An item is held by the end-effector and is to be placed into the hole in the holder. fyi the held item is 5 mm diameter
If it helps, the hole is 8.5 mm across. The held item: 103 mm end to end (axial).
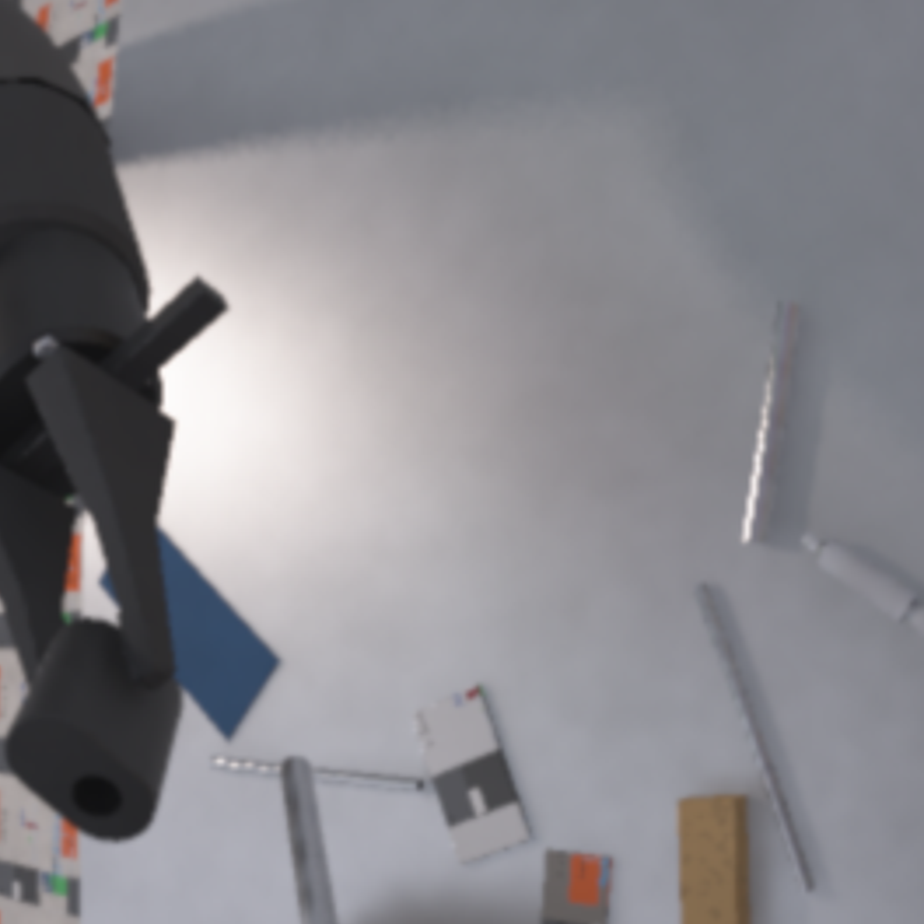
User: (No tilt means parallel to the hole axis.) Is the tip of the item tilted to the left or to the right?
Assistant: The tip is tilted to the left.

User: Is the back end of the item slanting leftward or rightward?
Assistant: It slants rightward.

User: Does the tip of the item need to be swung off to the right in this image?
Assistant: Yes.

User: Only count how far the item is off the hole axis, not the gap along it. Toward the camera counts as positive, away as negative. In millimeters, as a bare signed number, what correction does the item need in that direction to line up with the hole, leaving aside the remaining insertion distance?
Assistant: -14.9

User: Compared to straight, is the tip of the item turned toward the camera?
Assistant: Yes

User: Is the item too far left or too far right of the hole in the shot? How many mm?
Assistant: Right, 30.0 mm

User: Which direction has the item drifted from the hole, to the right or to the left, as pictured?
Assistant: It has drifted to the right.

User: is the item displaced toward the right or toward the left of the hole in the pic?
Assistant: toward the right
